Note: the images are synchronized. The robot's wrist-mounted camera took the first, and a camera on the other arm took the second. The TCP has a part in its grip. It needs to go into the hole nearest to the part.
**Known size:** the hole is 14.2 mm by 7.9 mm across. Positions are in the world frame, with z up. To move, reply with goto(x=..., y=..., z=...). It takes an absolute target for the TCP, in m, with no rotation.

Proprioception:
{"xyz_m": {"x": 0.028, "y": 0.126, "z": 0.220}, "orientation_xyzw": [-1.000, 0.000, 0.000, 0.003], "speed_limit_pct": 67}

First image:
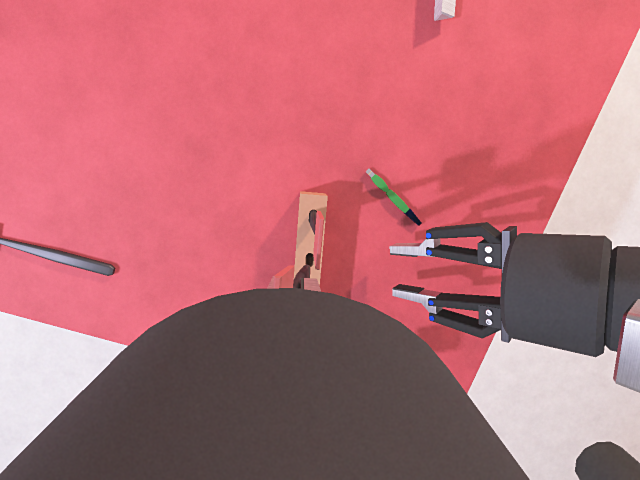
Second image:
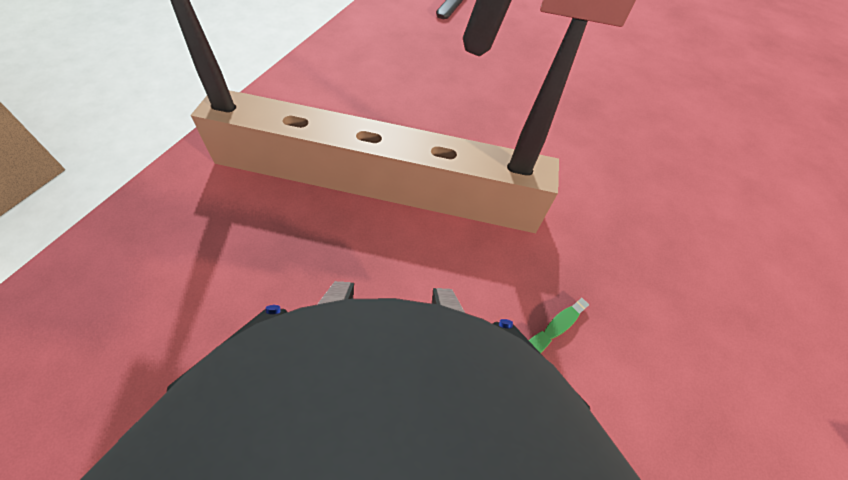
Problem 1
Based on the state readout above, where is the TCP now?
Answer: {"x": 0.028, "y": 0.126, "z": 0.220}

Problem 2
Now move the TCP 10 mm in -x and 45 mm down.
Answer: goto(x=0.018, y=0.126, z=0.175)
